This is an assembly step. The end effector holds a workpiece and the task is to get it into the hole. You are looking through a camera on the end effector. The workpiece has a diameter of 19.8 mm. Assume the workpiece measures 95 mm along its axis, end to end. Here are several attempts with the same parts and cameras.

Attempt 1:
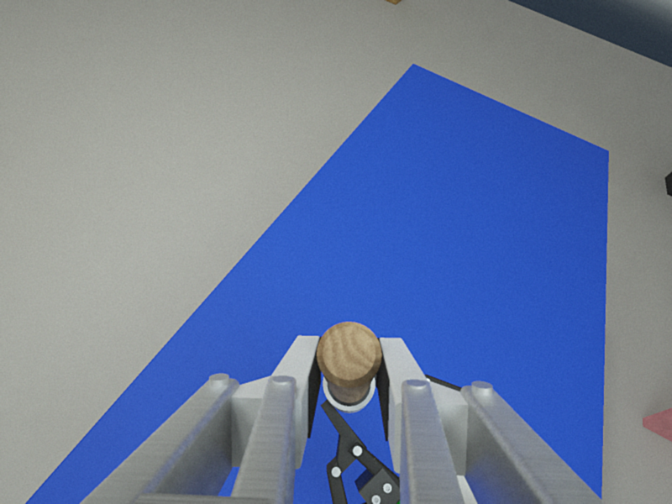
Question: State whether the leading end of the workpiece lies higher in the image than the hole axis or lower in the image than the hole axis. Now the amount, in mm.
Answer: 0.0 mm
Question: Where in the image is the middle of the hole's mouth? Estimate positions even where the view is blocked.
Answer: x=349, y=383
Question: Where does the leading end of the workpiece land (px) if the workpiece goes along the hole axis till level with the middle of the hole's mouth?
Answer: x=348, y=383

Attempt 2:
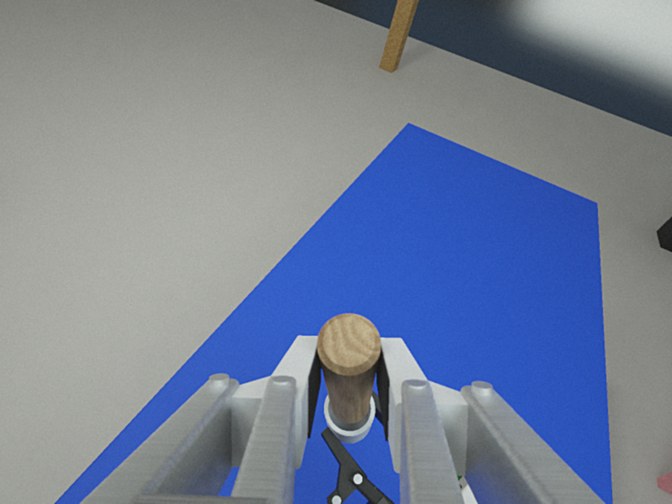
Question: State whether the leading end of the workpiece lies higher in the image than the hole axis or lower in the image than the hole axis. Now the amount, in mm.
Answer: 0.2 mm higher
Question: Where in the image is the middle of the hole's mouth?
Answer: x=349, y=408
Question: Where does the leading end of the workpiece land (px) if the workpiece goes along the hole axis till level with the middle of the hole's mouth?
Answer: x=349, y=407

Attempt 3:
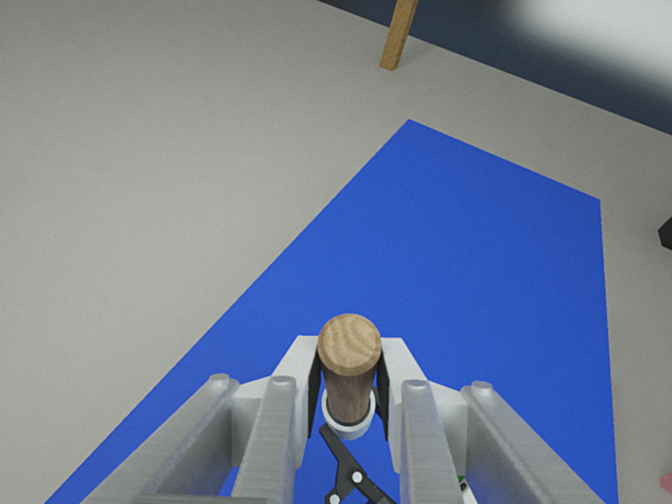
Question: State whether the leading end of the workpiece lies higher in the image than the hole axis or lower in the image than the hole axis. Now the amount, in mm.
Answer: 0.0 mm
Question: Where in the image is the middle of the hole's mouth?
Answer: x=348, y=402
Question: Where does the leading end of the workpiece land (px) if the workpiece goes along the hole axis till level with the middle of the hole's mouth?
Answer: x=348, y=402

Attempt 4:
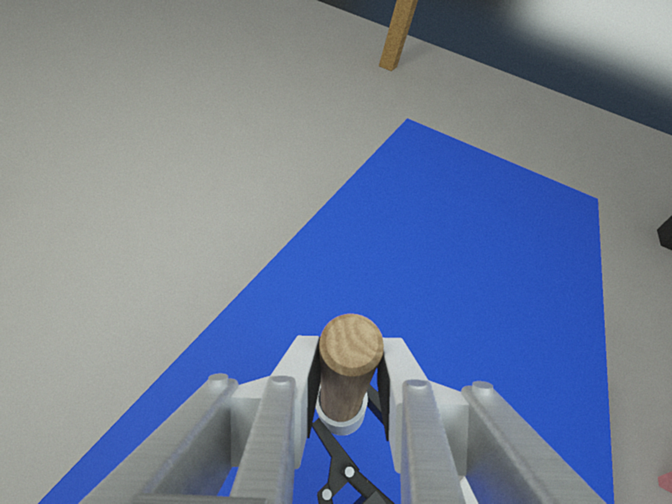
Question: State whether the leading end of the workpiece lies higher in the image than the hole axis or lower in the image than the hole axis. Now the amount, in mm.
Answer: 2.1 mm lower
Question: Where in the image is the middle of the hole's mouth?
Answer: x=340, y=397
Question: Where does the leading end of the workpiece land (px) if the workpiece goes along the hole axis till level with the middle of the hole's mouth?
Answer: x=340, y=402

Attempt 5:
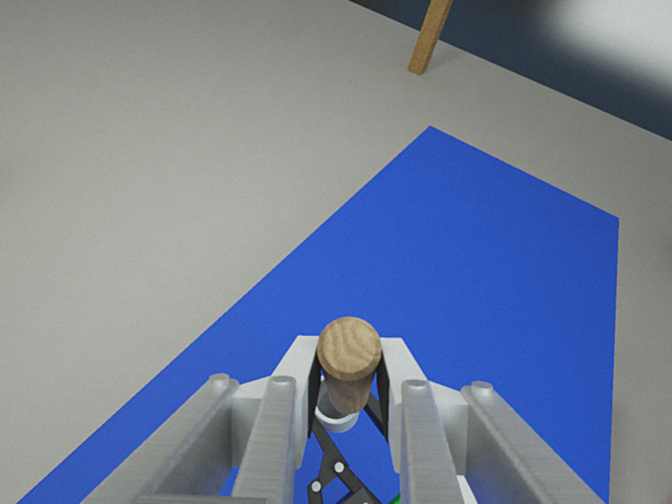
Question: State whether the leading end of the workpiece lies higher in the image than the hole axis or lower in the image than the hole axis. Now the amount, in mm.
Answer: 1.2 mm lower
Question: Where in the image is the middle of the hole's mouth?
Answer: x=335, y=396
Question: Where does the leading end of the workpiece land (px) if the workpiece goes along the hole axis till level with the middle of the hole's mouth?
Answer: x=348, y=399

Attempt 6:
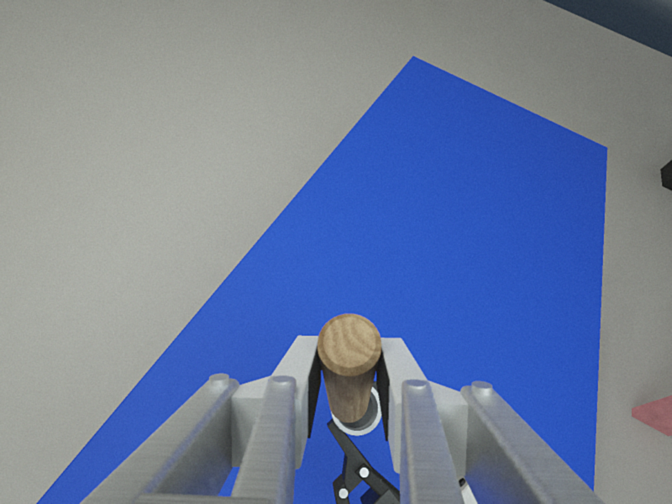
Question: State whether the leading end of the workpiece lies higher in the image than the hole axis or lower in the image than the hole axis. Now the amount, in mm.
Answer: 2.3 mm higher
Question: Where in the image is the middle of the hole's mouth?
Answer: x=356, y=407
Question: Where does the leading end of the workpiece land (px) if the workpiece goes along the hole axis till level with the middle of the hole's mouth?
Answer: x=348, y=402

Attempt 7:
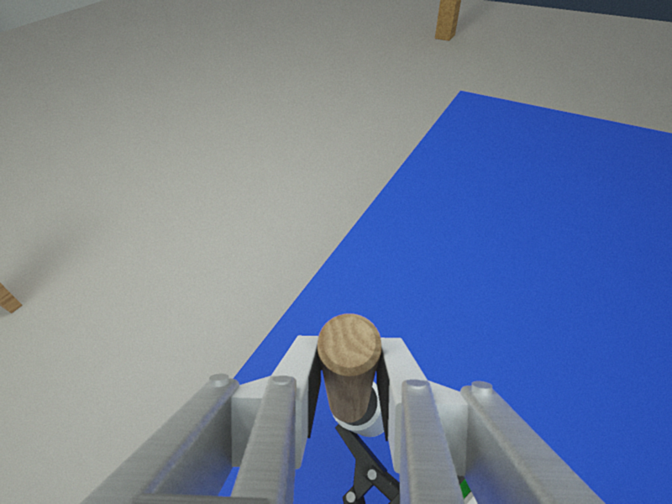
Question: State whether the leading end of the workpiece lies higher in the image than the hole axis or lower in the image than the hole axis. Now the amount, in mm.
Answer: 0.8 mm lower
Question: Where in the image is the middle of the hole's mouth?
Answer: x=355, y=401
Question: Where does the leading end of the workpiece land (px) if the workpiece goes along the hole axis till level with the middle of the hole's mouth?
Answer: x=350, y=403

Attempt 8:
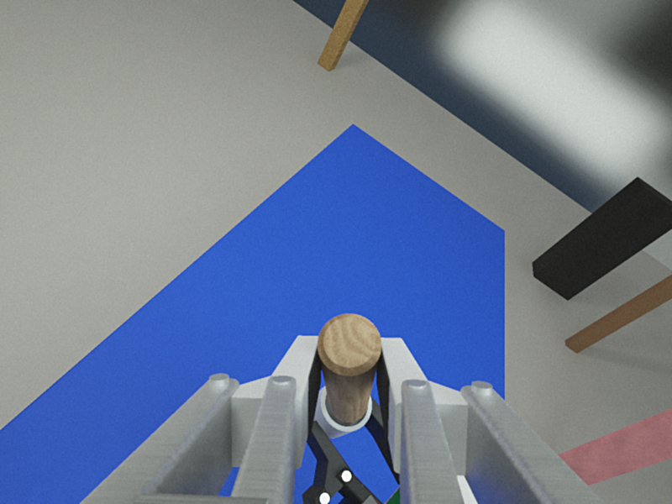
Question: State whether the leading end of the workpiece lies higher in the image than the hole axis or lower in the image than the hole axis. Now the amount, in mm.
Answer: 0.3 mm lower
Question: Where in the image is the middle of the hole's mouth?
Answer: x=346, y=402
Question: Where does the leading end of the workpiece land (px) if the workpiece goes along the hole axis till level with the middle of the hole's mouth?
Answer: x=346, y=403
